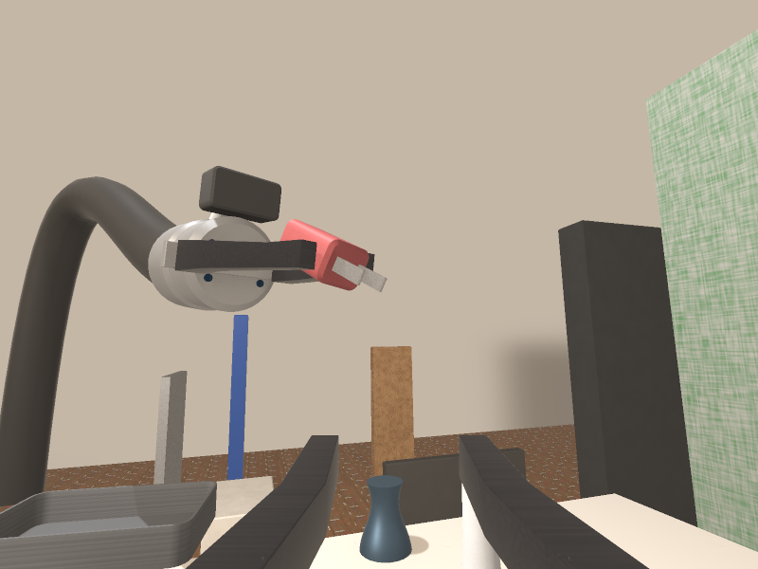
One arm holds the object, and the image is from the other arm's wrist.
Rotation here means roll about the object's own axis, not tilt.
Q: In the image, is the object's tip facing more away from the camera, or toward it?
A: toward
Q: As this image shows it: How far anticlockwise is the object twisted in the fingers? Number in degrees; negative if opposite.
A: -8
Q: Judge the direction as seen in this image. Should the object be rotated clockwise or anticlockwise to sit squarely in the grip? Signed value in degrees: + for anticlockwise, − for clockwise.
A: 8
